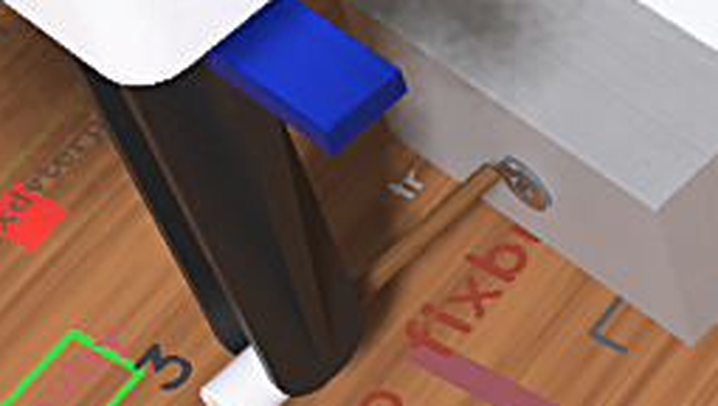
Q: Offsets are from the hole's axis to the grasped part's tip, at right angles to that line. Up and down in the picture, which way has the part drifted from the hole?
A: Up
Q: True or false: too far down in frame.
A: False
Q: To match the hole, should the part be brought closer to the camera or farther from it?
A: Closer
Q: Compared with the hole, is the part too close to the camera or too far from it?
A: Too far
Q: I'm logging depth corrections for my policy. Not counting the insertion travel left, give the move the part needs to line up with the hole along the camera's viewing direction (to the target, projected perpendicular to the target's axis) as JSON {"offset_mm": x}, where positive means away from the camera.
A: {"offset_mm": -4.7}
